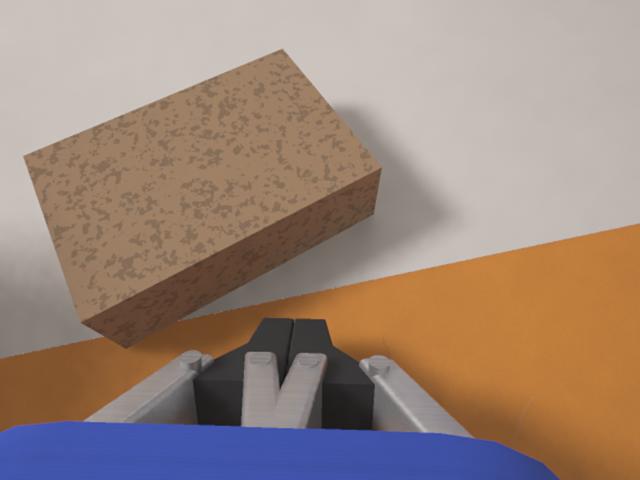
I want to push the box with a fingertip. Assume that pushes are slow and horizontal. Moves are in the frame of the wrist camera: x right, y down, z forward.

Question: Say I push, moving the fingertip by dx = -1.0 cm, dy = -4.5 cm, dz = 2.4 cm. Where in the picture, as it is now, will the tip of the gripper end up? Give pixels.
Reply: [269, 189]

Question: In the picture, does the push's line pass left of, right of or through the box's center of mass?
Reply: Right of it

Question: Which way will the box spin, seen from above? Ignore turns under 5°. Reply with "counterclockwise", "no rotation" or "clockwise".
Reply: counterclockwise
